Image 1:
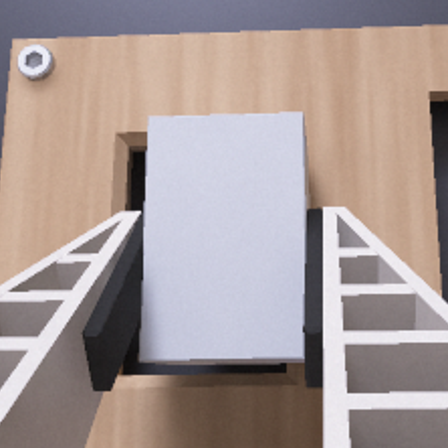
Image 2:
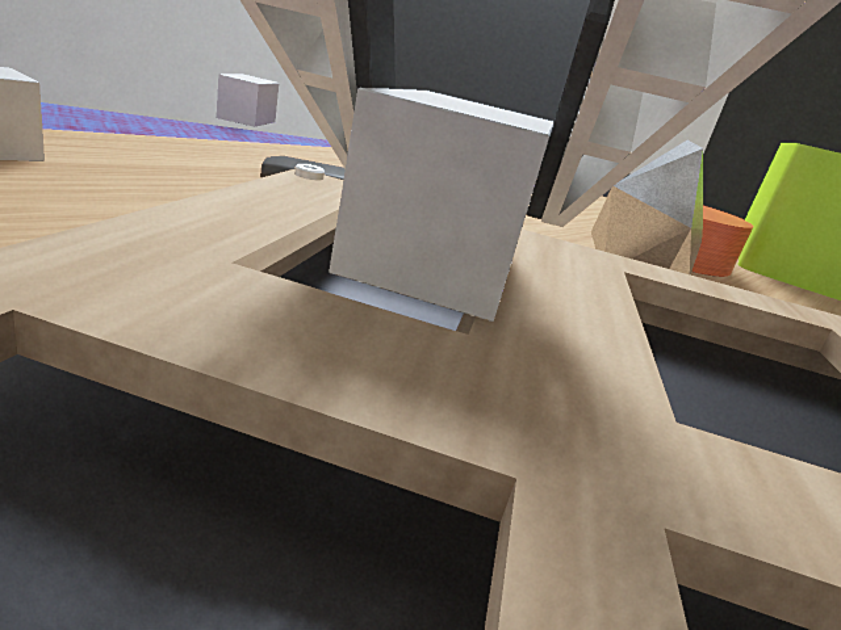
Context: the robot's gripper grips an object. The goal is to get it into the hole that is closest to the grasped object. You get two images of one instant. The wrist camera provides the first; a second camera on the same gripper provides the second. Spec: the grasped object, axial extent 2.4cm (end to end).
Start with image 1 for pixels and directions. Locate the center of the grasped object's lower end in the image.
[243, 258]
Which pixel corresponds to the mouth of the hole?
[201, 252]
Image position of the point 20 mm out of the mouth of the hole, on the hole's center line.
[178, 230]
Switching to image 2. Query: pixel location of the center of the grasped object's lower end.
[436, 261]
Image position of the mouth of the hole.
[394, 253]
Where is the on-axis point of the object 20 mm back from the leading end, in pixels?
[467, 134]
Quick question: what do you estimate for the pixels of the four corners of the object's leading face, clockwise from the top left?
[328, 273], [398, 220], [514, 253], [493, 322]
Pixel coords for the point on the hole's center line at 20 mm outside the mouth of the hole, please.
[420, 128]
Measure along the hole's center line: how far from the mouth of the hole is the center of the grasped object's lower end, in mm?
1.1 mm
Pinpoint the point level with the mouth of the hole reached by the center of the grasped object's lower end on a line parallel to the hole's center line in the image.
[435, 267]
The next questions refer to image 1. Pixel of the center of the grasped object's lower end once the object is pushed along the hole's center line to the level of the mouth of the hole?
[244, 259]
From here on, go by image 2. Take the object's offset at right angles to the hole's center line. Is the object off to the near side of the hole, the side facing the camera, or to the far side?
near
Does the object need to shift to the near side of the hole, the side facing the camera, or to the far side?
far
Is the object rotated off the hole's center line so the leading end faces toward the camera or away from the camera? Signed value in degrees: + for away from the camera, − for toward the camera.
0
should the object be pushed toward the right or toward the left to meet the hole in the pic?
toward the left
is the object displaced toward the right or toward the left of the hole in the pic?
toward the right
